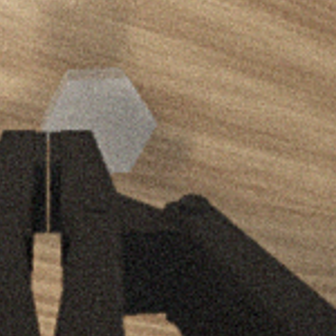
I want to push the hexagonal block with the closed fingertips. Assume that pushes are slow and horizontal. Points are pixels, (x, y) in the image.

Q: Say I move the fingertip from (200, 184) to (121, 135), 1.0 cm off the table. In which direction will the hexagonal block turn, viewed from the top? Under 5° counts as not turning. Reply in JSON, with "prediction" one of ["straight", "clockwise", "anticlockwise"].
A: {"prediction": "straight"}
